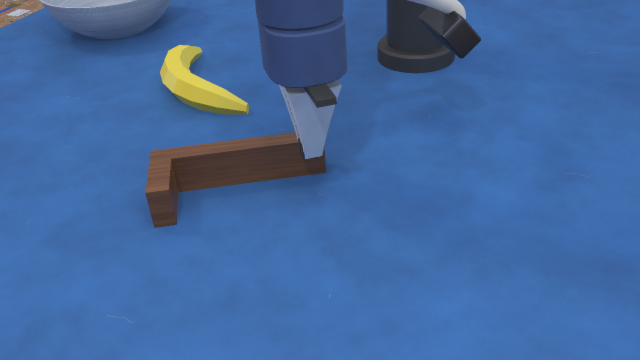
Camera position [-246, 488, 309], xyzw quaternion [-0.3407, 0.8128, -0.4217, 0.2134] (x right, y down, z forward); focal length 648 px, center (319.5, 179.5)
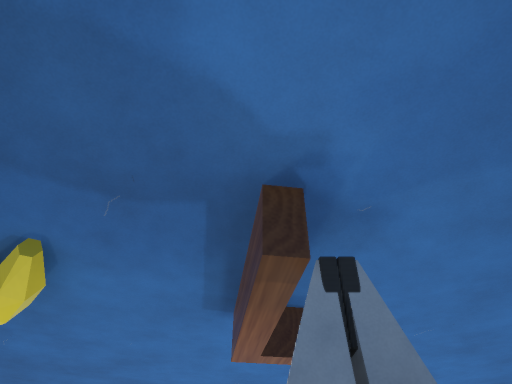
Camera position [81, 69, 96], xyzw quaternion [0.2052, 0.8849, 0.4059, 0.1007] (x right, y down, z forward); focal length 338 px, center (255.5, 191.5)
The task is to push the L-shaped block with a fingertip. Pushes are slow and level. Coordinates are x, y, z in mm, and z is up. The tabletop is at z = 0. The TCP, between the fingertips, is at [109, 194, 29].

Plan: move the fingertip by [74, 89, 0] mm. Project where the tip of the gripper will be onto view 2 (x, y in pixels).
[263, 348]

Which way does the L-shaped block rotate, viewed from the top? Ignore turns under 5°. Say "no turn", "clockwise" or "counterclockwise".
no turn
